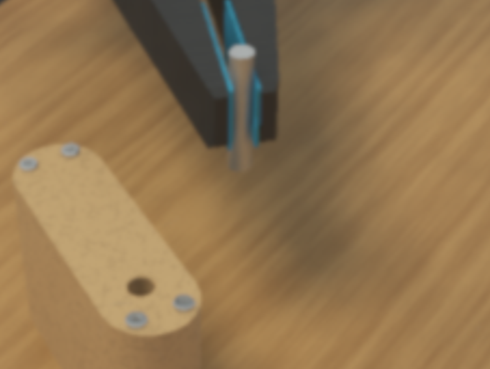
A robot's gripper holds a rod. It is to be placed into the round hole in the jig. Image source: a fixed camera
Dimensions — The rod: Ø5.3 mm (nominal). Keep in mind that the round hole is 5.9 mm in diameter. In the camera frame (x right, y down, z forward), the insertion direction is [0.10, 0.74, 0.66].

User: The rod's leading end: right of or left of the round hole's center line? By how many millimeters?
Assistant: 21.7 mm right
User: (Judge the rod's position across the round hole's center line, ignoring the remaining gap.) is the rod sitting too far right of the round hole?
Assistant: yes
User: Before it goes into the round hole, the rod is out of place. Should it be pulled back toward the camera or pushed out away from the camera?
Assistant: Pulled back
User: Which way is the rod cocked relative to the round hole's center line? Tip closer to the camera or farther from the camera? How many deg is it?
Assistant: 0 deg
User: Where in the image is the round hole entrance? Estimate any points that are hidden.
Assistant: [140, 285]
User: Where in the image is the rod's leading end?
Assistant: [239, 164]
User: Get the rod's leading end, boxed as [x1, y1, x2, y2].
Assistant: [227, 157, 250, 171]
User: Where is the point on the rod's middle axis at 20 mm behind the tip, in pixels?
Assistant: [240, 93]
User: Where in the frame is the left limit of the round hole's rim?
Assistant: [126, 285]
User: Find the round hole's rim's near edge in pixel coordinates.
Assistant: [140, 295]
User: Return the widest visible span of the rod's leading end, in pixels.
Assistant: 23
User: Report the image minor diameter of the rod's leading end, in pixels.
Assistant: 14
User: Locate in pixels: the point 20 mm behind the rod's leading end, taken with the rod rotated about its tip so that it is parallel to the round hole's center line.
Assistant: [240, 93]
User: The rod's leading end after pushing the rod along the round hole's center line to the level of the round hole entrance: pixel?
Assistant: [239, 168]
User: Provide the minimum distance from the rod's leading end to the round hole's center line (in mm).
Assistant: 44.6
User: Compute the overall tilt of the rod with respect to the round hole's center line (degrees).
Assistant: 0
